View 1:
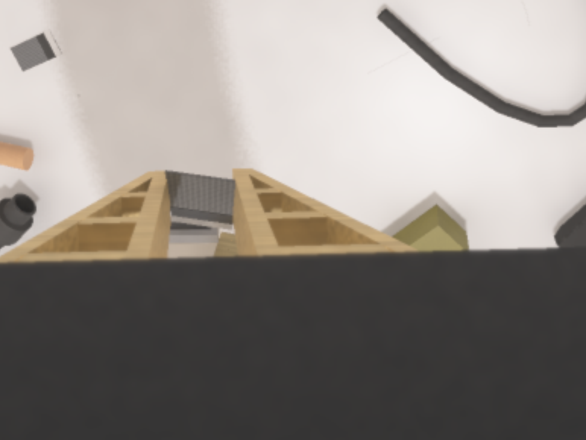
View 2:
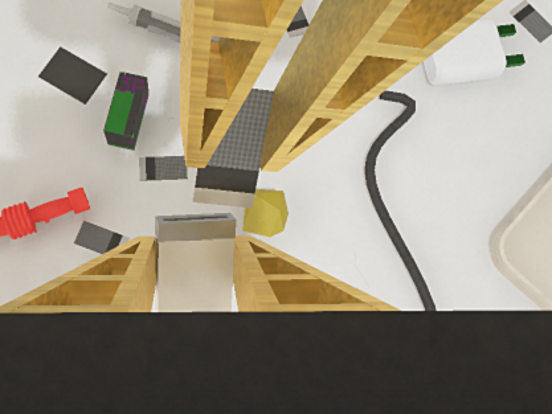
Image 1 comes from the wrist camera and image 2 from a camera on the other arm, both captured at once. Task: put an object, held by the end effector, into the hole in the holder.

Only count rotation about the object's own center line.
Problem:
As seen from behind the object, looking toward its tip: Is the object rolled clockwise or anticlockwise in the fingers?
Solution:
clockwise

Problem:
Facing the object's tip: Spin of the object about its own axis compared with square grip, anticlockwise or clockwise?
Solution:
anticlockwise

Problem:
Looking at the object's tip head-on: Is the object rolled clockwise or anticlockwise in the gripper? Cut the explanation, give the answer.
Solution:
anticlockwise
